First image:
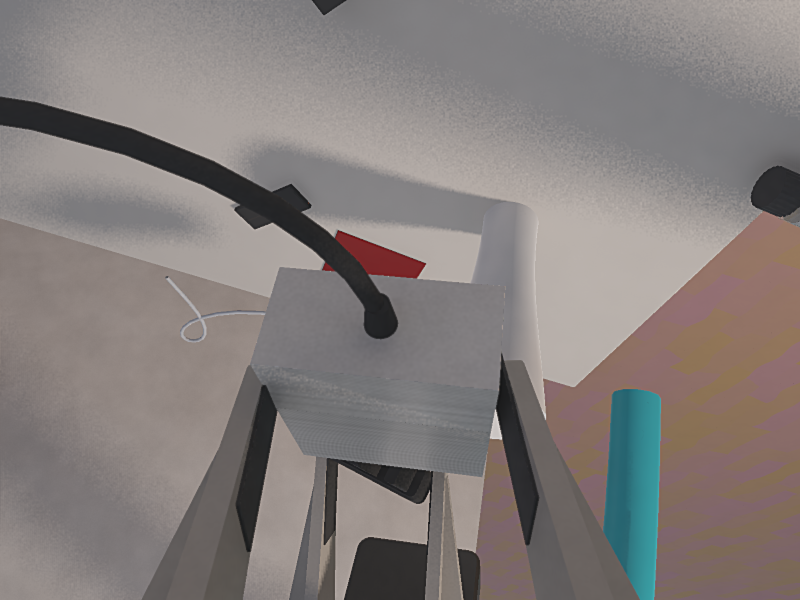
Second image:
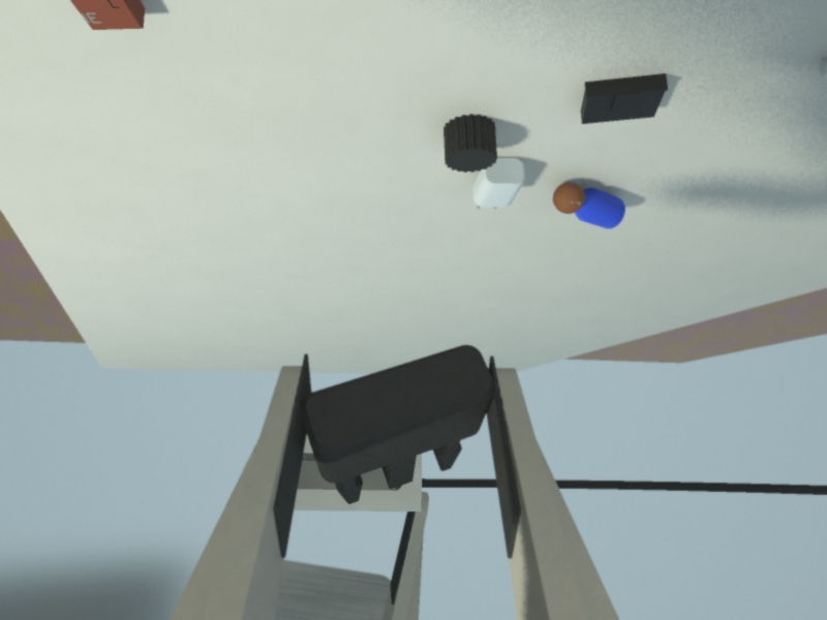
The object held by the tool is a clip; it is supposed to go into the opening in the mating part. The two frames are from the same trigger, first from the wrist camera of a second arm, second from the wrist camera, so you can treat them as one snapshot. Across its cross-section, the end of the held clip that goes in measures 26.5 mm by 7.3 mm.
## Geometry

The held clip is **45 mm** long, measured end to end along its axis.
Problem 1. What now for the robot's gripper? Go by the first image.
Tilt the clip's tail end 7° left and 9° towards the camera, pivoting on its leading end. Twist it 20° clockwise, as seen from its tail end. Shift the clip 10 mm right and 4 mm towards the camera. Then push it straight in.
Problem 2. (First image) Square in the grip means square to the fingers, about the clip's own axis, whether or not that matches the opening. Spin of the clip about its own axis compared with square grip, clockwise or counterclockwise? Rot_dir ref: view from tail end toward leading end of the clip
counterclockwise
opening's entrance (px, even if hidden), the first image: x=397, y=424
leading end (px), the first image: x=356, y=447
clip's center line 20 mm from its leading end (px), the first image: x=371, y=458
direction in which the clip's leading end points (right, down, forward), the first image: [-0.13, -0.36, -0.92]
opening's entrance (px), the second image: x=345, y=471
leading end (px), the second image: x=395, y=470
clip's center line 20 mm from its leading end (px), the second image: x=396, y=442
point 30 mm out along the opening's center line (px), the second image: x=343, y=462
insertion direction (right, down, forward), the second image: [-0.09, 0.30, 0.95]
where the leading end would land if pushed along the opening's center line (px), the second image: x=391, y=474
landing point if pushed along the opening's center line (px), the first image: x=346, y=421
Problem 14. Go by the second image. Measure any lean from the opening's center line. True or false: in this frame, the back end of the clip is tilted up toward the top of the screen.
True
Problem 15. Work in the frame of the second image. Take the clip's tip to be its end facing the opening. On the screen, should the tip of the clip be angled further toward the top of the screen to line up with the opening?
Yes
